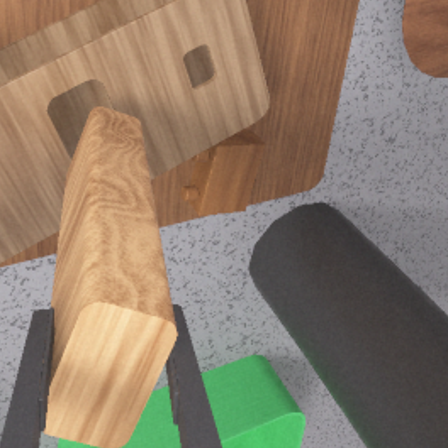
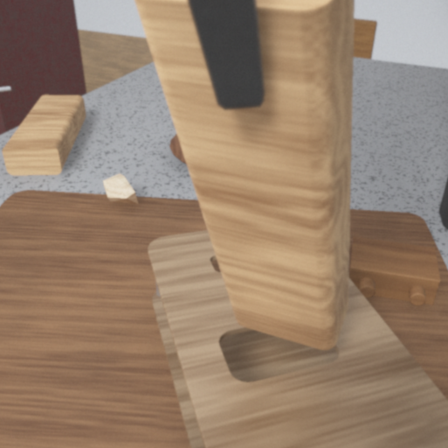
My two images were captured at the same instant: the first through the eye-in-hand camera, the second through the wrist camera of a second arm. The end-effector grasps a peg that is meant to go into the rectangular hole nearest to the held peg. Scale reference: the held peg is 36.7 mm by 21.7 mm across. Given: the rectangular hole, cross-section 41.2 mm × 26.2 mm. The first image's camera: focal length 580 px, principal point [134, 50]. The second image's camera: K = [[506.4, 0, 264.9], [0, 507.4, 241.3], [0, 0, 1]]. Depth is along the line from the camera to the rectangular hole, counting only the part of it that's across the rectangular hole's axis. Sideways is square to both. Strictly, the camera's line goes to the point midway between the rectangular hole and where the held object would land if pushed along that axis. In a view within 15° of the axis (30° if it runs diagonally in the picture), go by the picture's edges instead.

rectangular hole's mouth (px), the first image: [88, 125]
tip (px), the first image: [103, 151]
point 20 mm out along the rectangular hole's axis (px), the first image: [103, 150]
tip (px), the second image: [291, 311]
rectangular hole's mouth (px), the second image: [278, 346]
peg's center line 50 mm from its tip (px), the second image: [277, 217]
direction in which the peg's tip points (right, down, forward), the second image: [0.12, 0.62, 0.77]
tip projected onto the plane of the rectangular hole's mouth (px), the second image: [288, 344]
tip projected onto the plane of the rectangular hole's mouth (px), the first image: [91, 131]
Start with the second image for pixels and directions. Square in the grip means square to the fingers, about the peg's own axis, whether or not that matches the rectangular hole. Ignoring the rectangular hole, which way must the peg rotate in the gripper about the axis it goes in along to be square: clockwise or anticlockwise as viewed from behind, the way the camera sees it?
anticlockwise
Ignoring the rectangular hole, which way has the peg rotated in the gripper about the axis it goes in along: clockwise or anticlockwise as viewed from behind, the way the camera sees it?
clockwise
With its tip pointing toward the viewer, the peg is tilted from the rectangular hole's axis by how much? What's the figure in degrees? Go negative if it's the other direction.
-19
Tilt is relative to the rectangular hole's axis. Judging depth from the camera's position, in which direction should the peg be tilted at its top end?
Away from the camera's position
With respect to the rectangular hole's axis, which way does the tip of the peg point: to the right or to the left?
right
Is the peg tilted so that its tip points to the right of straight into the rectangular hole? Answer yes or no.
yes
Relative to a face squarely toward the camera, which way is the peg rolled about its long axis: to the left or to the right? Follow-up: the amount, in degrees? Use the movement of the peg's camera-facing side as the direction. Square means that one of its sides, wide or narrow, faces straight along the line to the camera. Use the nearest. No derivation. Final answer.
left, 27 degrees
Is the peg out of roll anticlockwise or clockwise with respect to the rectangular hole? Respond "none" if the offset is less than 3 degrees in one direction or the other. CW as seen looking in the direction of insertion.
clockwise
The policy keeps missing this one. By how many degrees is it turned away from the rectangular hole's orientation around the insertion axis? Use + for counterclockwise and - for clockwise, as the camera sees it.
-42°
